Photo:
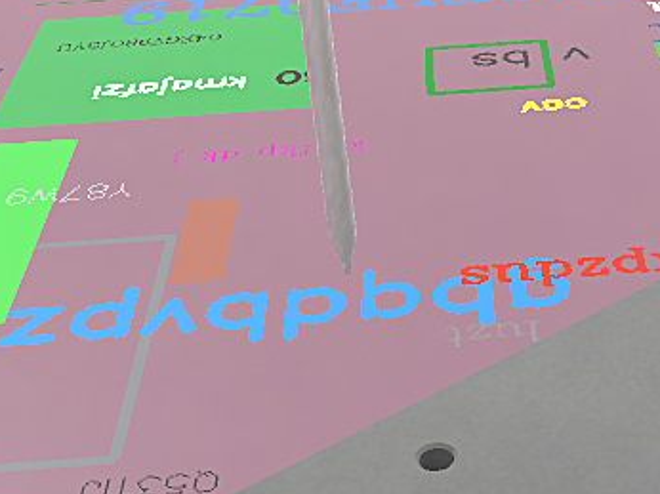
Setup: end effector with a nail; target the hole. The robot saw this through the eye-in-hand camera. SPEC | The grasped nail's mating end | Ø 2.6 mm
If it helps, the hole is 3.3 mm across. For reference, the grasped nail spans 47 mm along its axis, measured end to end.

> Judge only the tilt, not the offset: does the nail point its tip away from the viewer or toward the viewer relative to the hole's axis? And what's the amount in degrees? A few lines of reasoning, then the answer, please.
If it were straight, the nail would be seen about 58° from end-on
It's seen about 68° from end-on
Its tail end leans 68 - 58 = 10° away from the viewer, so its tip points toward the viewer
=> toward, 10°
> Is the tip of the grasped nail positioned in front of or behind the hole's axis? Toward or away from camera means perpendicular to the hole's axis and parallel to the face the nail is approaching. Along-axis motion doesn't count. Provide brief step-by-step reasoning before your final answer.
Tip at [347, 273], hole at [436, 456]
Gap along the axis ≈ 14.0 mm
Pushed straight in, it lands at [363, 389]
Its miss has a component of 75.2 px away from the viewer
Scale that way ≈ 6.42 px/mm
Offset = 75.2 / 6.42 = 11.7 mm
=> behind
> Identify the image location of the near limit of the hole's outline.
[437, 468]
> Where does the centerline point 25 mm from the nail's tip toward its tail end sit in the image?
[314, 8]
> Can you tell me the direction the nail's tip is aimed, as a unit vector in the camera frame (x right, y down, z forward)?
[0.07, 0.90, 0.43]
